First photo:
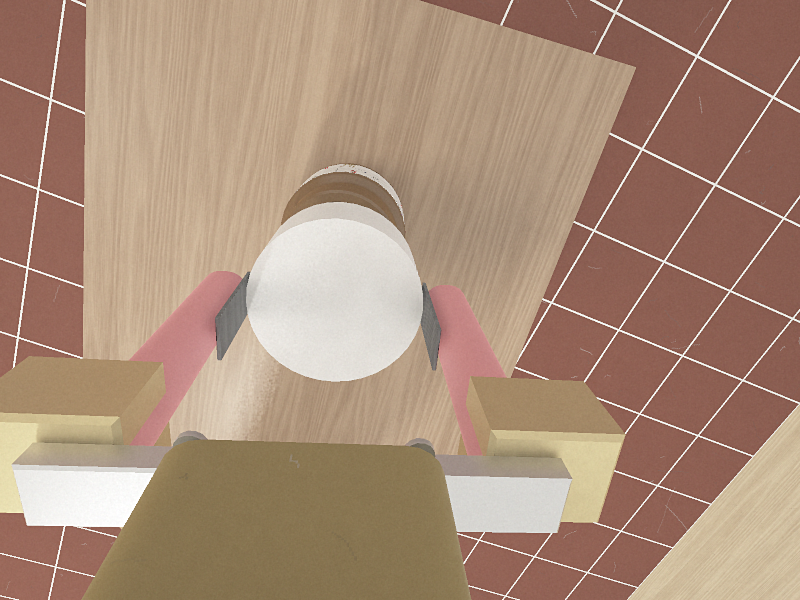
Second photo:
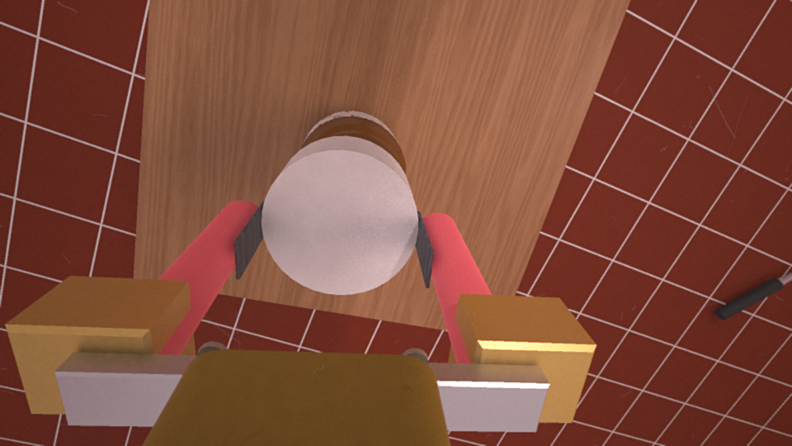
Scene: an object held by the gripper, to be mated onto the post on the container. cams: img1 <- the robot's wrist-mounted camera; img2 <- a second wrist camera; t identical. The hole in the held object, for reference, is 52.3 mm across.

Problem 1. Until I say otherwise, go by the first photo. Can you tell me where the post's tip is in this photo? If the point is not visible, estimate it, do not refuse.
(338, 250)
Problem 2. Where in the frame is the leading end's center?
(340, 277)
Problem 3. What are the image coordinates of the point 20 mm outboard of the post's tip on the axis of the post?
(334, 265)
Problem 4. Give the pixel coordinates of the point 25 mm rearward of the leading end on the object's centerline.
(336, 303)
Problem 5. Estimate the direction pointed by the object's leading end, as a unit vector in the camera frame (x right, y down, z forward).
[-0.07, -0.37, 0.93]
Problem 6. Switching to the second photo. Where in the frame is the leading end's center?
(344, 203)
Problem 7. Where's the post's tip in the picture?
(352, 183)
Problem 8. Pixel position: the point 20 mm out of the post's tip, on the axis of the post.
(352, 195)
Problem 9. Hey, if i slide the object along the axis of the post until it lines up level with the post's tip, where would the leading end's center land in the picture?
(345, 182)
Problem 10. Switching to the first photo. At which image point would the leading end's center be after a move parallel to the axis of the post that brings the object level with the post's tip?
(346, 251)
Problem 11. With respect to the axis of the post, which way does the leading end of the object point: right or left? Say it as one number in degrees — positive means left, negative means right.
2
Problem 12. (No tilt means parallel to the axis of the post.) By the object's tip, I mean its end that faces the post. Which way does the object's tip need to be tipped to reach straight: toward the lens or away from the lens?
Toward the lens, by 2°.
